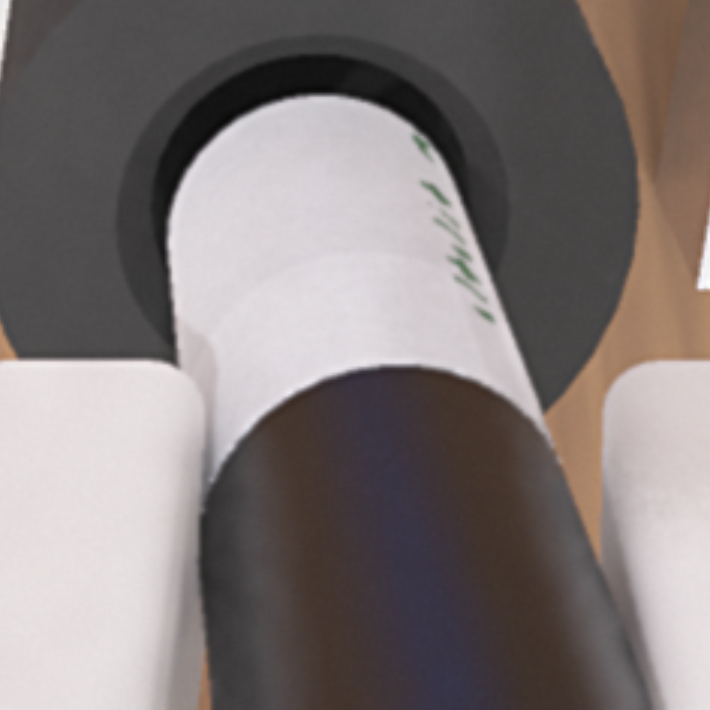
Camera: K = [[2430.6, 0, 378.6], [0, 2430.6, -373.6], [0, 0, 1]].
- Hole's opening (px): (314, 219)
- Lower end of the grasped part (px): (314, 232)
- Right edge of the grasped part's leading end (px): (458, 207)
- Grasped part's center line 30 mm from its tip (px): (394, 571)
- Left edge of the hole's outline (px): (152, 244)
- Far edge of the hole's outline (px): (334, 364)
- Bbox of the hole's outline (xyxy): [152, 68, 474, 365]
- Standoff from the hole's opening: 1 mm
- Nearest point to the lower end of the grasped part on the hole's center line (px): (315, 229)
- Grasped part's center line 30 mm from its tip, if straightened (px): (368, 612)
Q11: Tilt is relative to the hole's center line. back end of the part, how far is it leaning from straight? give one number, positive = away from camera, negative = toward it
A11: -3°
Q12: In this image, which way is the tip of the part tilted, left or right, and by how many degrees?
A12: Left, 2 degrees
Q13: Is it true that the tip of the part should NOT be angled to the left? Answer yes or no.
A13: yes
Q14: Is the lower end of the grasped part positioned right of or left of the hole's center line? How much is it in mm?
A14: 0 mm
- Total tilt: 4°
